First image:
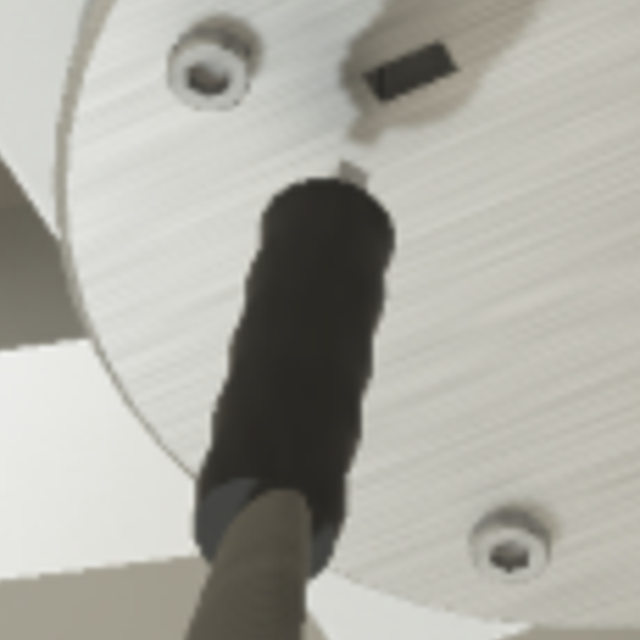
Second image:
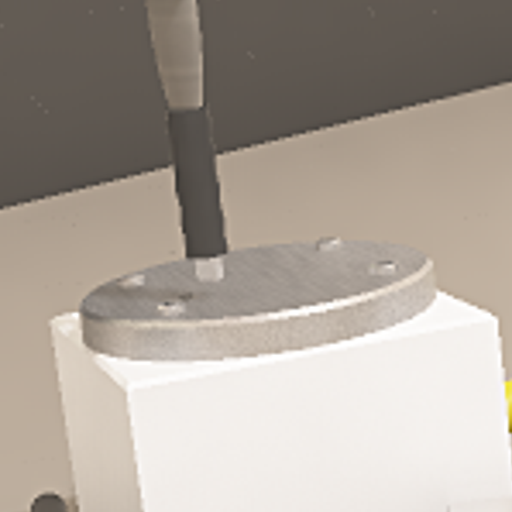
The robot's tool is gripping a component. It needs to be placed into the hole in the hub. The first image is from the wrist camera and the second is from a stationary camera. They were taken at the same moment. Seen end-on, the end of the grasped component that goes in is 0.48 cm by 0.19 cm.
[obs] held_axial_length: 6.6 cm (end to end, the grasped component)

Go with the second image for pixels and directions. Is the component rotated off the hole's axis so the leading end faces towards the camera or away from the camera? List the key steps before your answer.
If it were straight, the component would be seen about 79° from end-on
It's seen about 74° from end-on
Its rear end leans 79 - 74 = 5° towards the camera, so its leading end points away from the camera
=> away
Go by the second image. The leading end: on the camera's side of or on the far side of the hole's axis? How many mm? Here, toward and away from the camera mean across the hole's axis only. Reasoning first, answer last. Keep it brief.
The second image: leading end at (210, 278), hole at (187, 296)
The first image: leading end at (337, 189), hole at (410, 72)
Let g be the gap along the axis, d the offset away from the second image's camera, and s the offset to the right in the second image
s ≈ 4.6 mm
In the second image it looks 2.7 mm out along the axis: 0.98 g + 0.2 d = 2.7
In the first image it looks -4.2 mm across the axis (right is positive): 0.97 d + 0.25 s = -4.2
Solving: g = 3.9 mm, d = -5.5 mm
=> camera's side, 5.5 mm
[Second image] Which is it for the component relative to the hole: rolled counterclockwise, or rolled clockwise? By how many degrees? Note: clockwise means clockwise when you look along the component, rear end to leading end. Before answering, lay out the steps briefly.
Across its leading end, its midline runs from (202, 277) to (219, 279)
Matched to the hole, that would run from (207, 276) to (213, 281)
So it's rolled about 33° counterclockwise
=> counterclockwise, 33°
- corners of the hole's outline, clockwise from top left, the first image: (361, 74), (441, 39), (459, 70), (379, 105)
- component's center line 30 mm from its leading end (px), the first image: (268, 511)
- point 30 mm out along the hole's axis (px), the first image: (404, 374)
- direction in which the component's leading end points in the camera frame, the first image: [0.19, -0.55, 0.81]
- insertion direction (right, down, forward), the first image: [0.11, -0.54, 0.83]
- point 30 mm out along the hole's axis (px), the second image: (165, 135)
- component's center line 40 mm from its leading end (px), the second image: (179, 61)
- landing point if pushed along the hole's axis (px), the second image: (213, 299)
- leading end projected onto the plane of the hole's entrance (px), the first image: (339, 154)
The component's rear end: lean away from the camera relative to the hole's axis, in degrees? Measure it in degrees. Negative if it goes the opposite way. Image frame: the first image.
1
